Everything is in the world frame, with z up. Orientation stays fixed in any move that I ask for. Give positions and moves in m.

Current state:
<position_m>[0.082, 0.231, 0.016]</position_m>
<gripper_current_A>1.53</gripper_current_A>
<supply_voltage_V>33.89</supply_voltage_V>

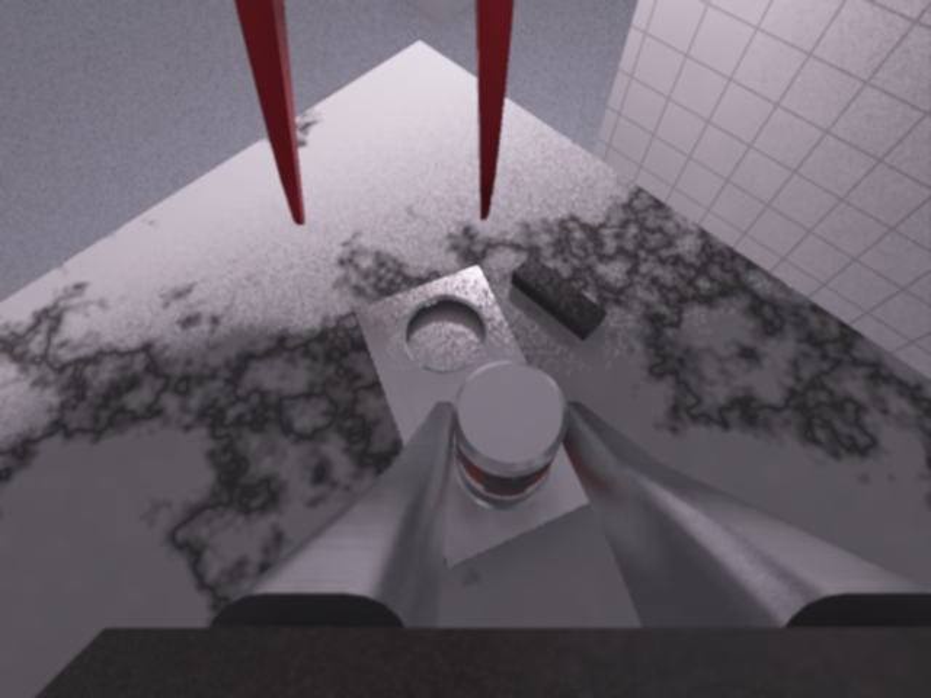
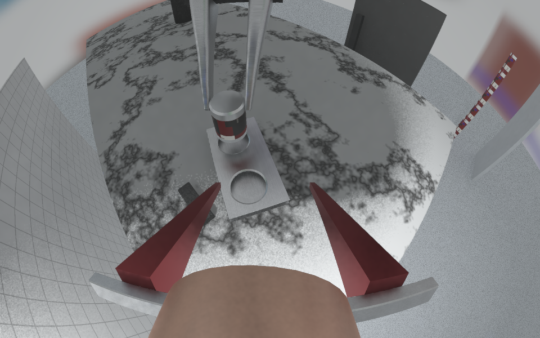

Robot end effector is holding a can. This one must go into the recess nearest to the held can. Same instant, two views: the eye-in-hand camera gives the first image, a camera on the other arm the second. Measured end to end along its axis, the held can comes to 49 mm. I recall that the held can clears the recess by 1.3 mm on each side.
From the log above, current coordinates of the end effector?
[0.082, 0.231, 0.016]
